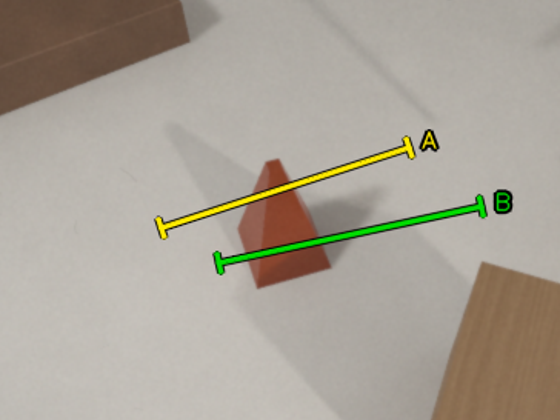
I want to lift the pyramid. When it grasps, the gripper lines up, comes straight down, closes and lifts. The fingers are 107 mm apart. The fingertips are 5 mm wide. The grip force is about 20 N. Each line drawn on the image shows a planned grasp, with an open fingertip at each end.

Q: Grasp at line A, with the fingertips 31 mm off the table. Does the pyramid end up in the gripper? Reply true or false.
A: true
